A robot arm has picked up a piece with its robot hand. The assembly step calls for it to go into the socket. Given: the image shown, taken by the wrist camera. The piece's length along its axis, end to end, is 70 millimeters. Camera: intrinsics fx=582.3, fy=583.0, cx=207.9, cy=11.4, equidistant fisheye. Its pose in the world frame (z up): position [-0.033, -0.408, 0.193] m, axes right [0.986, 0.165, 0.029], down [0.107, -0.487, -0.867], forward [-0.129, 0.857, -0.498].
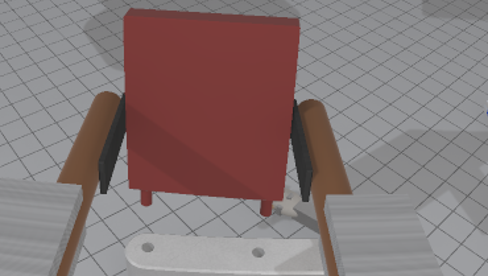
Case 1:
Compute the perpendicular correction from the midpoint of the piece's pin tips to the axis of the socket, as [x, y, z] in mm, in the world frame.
[-0.3, 0.0, 0.0]

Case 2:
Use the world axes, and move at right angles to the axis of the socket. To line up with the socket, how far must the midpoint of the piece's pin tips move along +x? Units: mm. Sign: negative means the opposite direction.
0

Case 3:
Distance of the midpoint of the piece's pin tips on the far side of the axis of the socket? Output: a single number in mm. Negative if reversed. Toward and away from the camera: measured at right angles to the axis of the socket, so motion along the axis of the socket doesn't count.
0

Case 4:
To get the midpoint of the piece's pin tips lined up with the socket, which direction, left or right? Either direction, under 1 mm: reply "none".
none

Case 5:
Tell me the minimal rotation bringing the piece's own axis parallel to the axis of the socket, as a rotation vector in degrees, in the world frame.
[12, 2, 0]

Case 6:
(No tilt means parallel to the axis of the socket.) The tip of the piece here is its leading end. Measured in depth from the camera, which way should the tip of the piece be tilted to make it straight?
Away from the camera

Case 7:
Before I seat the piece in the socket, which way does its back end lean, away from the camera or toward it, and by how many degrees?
Away from the camera, by 11.7 degrees.

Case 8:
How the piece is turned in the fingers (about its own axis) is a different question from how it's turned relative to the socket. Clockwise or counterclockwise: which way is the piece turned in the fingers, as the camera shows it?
clockwise

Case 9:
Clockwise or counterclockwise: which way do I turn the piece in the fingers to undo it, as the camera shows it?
counterclockwise

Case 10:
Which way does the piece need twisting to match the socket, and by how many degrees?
Counterclockwise, 4.3°

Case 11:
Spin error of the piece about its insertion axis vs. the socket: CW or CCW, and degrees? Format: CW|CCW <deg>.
CW 4.3
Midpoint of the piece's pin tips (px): (205, 209)
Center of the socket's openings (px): (203, 250)
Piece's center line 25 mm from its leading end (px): (207, 149)
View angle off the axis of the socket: 36.7°
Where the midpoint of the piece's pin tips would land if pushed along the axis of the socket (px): (203, 250)
